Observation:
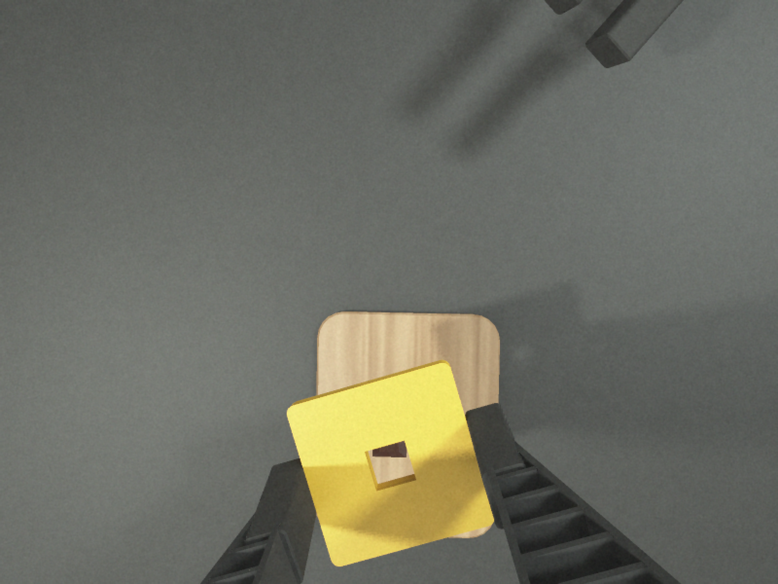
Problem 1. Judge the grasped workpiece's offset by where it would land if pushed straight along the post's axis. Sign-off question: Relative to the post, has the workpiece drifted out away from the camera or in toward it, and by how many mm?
Out away from the camera, 2.7 mm
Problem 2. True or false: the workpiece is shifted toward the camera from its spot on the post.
False
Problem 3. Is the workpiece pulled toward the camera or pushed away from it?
pushed
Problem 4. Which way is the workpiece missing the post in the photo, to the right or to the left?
It's missing it to the right.
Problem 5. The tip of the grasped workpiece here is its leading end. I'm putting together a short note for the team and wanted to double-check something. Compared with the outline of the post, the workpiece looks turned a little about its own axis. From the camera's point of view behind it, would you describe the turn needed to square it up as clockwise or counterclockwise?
Clockwise
